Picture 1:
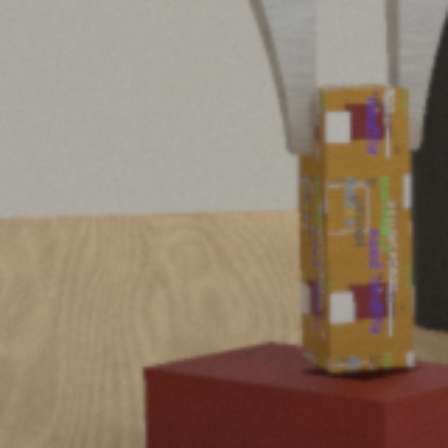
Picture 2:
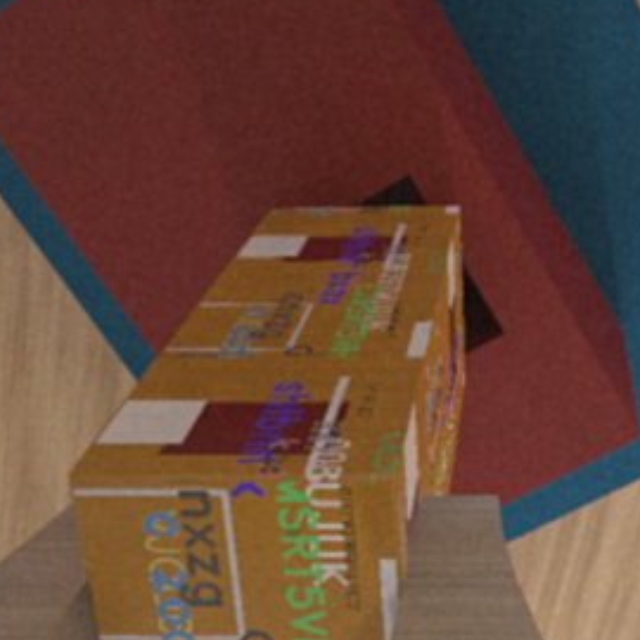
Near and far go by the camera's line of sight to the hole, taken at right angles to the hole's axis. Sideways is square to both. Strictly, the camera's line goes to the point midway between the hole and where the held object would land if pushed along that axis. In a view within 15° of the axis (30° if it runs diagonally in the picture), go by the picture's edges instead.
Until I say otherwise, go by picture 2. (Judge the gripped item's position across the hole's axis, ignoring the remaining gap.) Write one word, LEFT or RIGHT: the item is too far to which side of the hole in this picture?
LEFT
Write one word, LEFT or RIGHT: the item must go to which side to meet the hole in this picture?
RIGHT
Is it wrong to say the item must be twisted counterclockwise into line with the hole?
No
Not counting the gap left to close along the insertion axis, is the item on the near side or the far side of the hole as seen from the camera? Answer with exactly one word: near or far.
near
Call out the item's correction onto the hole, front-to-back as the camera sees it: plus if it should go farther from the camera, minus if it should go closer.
+1 mm
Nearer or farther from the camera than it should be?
nearer
